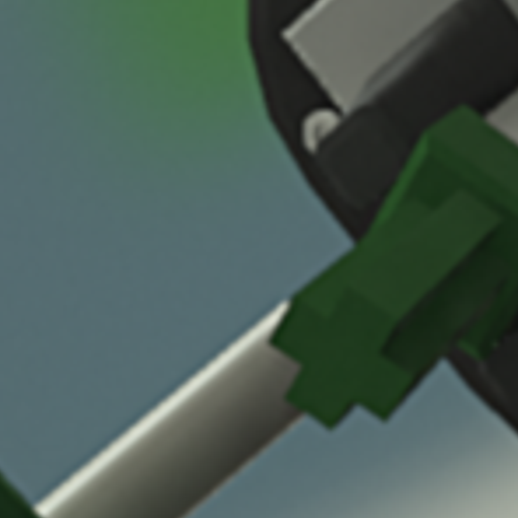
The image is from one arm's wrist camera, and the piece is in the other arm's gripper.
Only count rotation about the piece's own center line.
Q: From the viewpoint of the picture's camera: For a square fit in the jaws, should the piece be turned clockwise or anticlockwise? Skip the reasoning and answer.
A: Clockwise

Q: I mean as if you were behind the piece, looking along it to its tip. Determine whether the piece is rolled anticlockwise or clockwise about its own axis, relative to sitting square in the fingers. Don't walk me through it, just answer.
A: Clockwise

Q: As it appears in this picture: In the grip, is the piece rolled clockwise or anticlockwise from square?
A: Anticlockwise

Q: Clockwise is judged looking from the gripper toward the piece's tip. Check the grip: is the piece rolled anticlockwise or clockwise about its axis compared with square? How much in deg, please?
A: Clockwise, 19 deg
